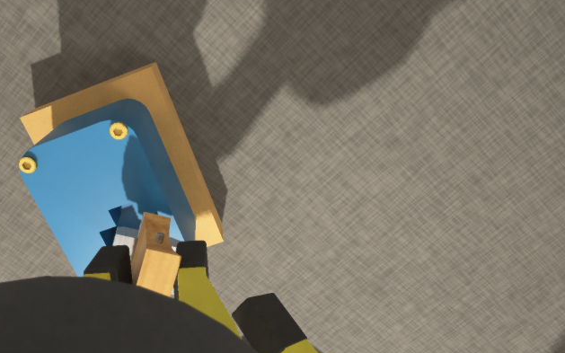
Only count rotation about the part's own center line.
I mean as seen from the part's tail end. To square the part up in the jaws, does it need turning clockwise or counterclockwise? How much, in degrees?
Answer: 20.1° counterclockwise
